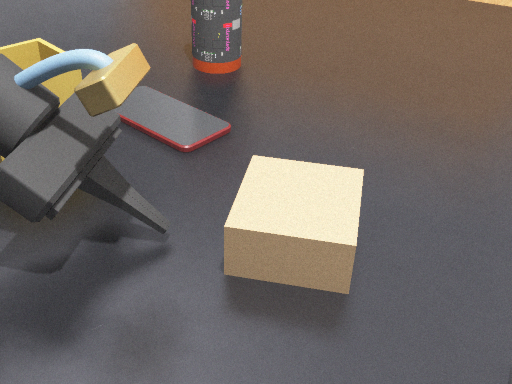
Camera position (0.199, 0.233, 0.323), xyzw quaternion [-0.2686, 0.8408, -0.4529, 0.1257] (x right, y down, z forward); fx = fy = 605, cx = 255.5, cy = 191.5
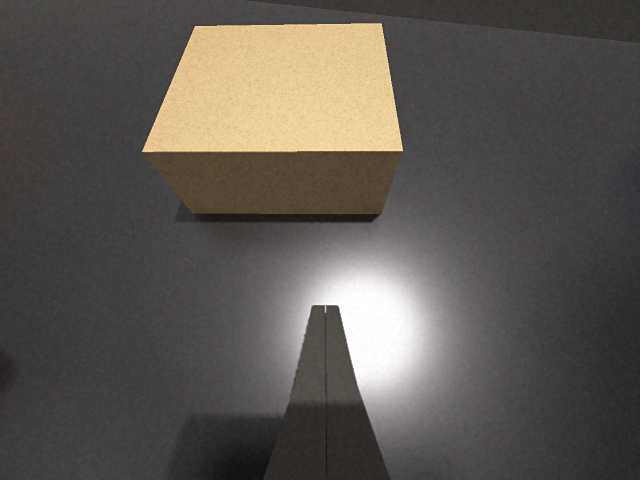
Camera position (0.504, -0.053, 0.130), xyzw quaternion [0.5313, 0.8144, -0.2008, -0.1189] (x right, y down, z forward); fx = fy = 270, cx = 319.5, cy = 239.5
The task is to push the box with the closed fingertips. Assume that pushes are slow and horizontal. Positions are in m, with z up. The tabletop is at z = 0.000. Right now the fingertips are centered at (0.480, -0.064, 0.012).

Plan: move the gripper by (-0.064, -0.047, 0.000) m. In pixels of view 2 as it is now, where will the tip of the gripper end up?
(293, 171)

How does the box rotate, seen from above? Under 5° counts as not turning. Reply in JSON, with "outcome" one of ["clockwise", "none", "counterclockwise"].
{"outcome": "none"}

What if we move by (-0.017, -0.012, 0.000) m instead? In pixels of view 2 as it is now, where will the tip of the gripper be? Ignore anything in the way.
(316, 266)

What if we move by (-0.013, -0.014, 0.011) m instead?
(307, 262)

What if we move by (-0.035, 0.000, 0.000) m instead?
(353, 242)

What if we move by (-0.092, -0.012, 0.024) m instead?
(376, 120)

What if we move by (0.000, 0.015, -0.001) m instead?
(357, 323)
